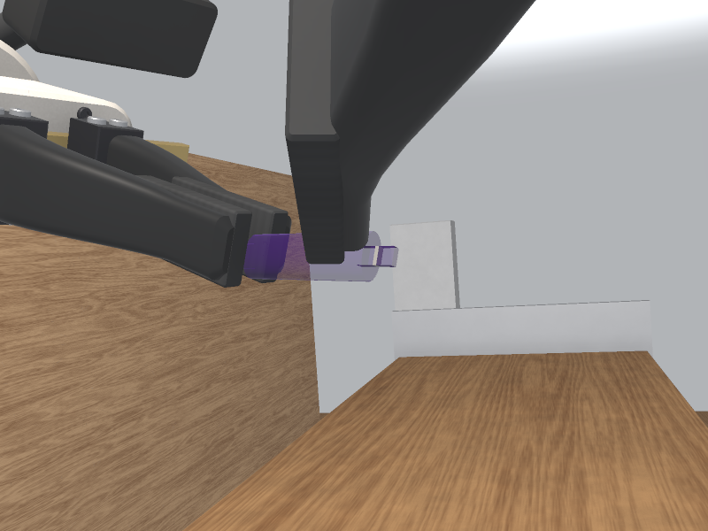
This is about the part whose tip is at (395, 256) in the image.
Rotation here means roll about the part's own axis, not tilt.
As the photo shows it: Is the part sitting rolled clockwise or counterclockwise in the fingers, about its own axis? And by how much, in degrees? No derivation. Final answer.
Clockwise, 18°

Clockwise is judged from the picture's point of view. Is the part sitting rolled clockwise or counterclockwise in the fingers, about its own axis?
Clockwise
